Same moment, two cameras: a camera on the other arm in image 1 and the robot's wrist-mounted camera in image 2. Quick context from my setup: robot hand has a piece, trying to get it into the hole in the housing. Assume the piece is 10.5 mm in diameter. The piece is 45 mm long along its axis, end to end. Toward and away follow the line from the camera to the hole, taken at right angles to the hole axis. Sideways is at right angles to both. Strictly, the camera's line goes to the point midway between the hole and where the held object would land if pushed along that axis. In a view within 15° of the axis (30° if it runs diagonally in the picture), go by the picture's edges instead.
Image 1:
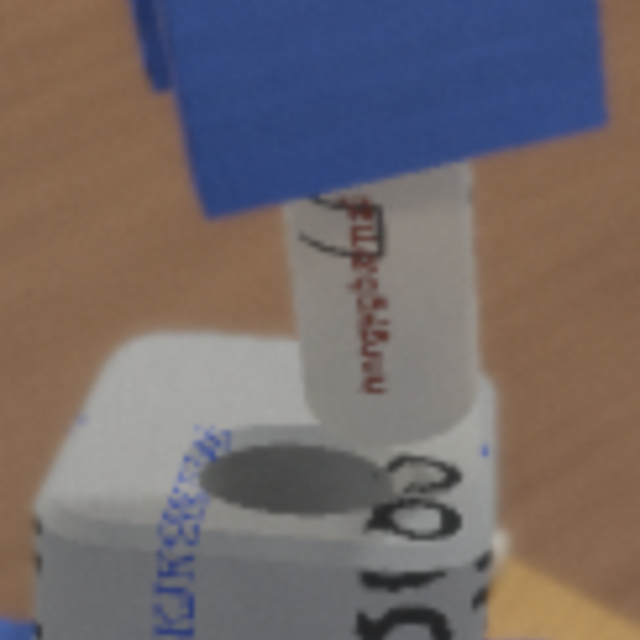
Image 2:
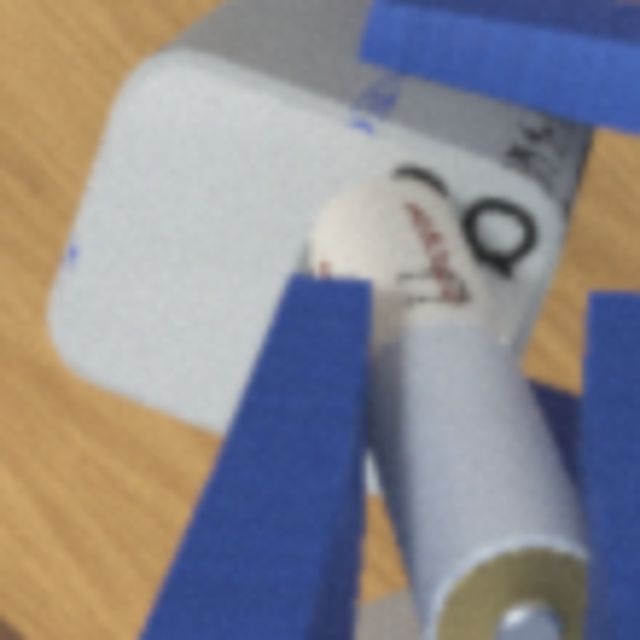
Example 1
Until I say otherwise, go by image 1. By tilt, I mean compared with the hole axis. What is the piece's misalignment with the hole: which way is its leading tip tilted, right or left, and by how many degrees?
Right, 7 degrees

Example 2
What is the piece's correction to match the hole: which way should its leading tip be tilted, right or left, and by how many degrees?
Left, 7 degrees

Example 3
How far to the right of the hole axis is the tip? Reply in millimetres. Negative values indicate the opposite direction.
5.4

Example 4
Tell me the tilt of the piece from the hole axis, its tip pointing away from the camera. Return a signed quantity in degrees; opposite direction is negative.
21

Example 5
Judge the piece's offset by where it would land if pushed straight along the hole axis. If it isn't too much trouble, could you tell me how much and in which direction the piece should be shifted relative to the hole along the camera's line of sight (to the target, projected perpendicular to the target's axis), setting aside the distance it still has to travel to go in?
1.0 mm toward the camera

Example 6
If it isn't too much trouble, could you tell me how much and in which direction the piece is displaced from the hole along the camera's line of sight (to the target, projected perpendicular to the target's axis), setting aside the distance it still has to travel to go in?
1.0 mm away from the camera
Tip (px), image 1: (392, 390)
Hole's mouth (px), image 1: (297, 467)
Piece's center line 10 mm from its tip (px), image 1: (382, 261)
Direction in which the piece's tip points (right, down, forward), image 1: [0.10, 0.76, 0.65]
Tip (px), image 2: (383, 241)
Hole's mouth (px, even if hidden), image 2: (385, 296)
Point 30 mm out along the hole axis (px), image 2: (310, 440)
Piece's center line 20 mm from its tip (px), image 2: (438, 389)
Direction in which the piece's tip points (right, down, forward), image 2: [-0.19, -0.34, 0.92]
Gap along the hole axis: 4.9 mm
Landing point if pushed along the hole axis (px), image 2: (394, 223)
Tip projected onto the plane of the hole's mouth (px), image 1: (387, 466)
